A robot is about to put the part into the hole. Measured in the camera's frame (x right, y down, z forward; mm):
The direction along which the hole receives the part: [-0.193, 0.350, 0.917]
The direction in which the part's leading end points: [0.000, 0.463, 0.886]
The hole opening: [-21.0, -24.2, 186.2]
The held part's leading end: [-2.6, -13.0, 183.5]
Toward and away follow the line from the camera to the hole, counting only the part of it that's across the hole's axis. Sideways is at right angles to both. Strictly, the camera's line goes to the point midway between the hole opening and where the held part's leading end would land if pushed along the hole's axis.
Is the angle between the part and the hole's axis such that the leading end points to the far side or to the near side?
Near side

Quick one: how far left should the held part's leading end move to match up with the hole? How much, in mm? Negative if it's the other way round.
20.6

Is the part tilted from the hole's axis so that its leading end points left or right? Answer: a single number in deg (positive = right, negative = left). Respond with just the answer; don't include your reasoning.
12

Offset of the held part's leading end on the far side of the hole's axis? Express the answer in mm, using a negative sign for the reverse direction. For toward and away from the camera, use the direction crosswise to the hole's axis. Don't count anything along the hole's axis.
-6.8
